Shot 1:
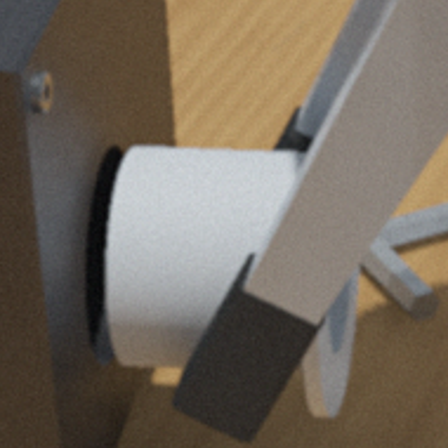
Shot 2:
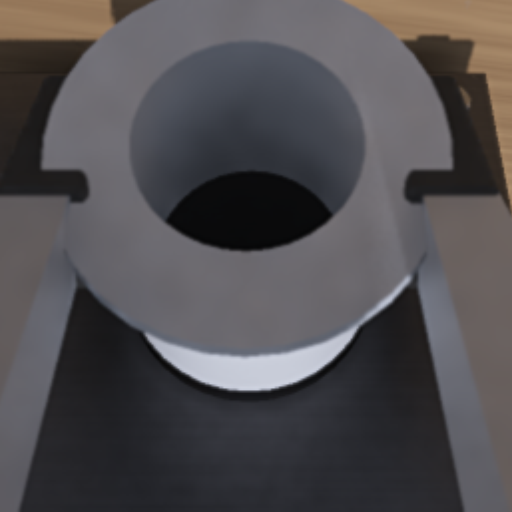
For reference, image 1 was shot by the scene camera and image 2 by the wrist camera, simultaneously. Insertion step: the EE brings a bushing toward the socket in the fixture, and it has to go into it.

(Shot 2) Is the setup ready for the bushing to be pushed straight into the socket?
Yes. It's lined up and straight, so guide it straight in.
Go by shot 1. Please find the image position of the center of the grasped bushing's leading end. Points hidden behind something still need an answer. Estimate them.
[131, 256]
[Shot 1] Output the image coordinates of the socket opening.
[110, 254]
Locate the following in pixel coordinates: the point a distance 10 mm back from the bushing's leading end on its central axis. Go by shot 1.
[207, 260]
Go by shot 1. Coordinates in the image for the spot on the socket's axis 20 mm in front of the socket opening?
[262, 262]
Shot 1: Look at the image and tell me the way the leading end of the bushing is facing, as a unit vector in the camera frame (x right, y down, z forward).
[-0.96, -0.05, 0.27]
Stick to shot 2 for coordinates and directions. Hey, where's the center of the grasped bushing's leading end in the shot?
[250, 258]
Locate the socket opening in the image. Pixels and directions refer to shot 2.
[250, 269]
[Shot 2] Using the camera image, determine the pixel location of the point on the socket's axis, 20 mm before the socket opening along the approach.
[248, 187]
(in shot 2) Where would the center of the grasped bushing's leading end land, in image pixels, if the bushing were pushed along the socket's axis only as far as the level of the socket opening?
[250, 269]
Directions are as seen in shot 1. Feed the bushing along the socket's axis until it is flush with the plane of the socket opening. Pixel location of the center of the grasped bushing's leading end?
[110, 255]
